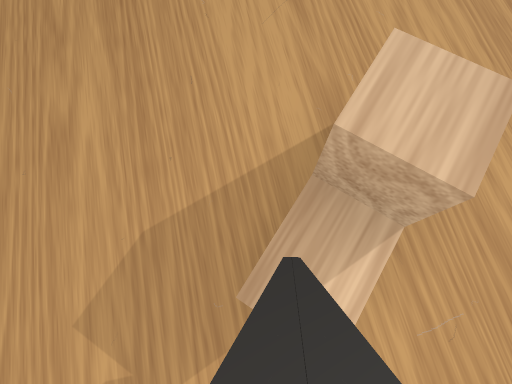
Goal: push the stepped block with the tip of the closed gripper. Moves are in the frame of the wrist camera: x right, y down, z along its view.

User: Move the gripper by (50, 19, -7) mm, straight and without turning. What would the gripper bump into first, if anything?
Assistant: Nothing

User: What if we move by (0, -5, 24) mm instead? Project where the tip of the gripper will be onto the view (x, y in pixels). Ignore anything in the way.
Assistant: (284, 241)

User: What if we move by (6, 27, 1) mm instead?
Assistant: (306, 335)

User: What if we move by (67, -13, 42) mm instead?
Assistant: (410, 219)

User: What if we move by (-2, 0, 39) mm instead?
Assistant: (277, 246)

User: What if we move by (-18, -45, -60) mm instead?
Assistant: (230, 94)

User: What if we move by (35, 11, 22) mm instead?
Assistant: (363, 277)

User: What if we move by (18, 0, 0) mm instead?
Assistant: (337, 265)
